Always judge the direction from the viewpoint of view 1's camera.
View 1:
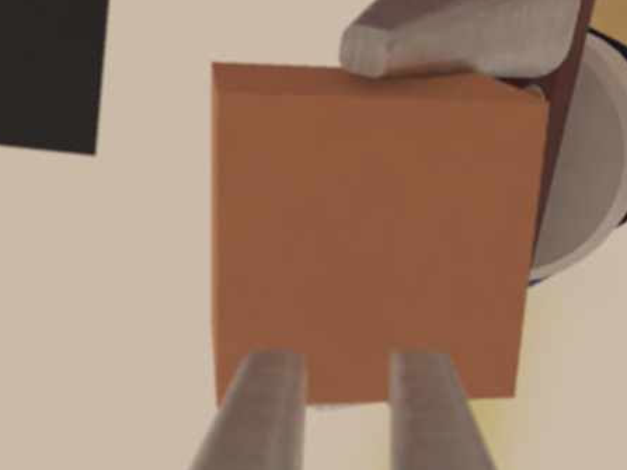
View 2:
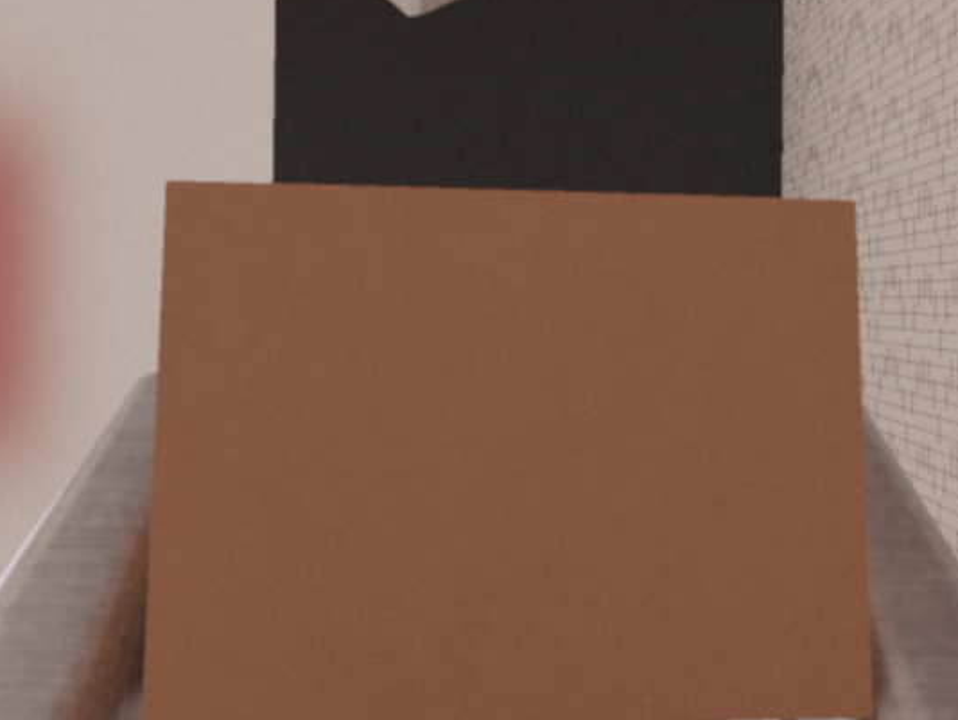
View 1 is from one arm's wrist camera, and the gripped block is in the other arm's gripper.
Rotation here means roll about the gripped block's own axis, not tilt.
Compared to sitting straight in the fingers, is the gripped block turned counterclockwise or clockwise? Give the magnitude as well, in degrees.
7° counterclockwise
